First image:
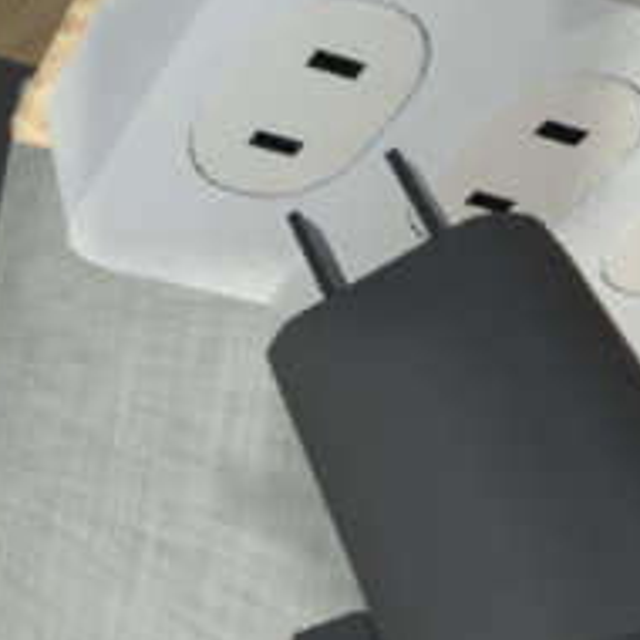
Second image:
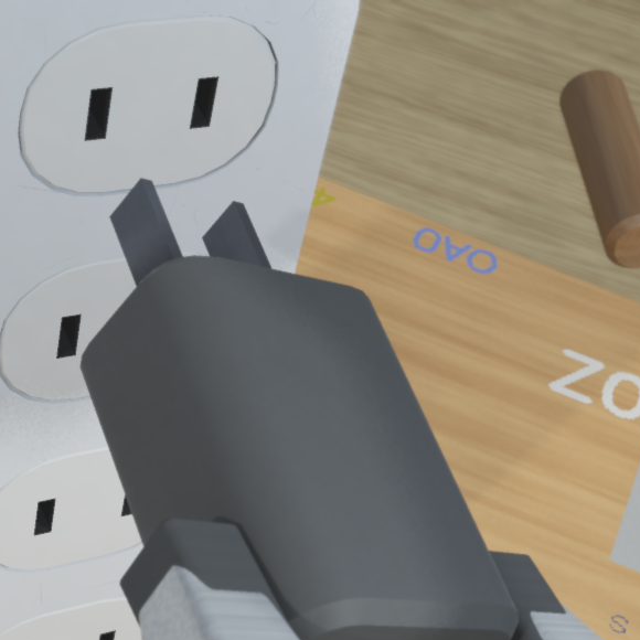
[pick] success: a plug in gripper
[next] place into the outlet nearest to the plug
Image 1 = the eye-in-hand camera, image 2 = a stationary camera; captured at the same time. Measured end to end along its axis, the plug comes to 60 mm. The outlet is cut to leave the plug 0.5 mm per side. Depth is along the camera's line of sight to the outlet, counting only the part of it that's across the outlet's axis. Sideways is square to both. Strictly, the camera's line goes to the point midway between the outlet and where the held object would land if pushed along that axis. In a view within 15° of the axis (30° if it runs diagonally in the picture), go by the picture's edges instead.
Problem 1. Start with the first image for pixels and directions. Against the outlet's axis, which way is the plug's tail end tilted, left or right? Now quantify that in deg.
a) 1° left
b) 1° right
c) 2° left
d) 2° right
d

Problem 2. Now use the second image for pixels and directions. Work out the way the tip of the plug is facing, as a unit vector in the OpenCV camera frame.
[-0.38, -0.77, 0.52]

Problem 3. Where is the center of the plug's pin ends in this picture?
[176, 207]

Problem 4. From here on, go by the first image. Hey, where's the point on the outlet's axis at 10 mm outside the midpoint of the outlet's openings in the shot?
[328, 157]

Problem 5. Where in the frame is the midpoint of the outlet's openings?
[305, 105]

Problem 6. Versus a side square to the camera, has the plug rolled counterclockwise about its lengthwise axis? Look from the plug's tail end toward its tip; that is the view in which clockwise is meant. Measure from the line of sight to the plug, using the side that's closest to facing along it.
yes

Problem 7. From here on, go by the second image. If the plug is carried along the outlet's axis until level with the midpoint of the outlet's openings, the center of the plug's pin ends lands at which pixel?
[134, 131]

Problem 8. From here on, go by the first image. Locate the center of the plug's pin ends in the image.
[350, 191]

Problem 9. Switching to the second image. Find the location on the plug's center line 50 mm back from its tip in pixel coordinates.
[334, 589]

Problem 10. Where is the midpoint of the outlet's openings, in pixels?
[152, 108]

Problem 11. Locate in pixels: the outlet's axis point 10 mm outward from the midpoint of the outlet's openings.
[183, 164]

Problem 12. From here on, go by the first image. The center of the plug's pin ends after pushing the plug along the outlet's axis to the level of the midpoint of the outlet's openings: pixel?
[317, 121]

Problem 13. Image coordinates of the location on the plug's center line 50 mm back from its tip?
[556, 584]

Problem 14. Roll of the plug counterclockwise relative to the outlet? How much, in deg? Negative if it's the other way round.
-24

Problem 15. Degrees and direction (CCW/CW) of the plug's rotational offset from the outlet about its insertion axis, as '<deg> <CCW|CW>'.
24 CW

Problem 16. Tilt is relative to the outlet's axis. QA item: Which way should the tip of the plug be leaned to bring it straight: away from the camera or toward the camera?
The tip should be leaned 6° away from the camera.

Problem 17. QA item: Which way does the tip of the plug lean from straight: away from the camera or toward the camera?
The tip leans 6° toward the camera.
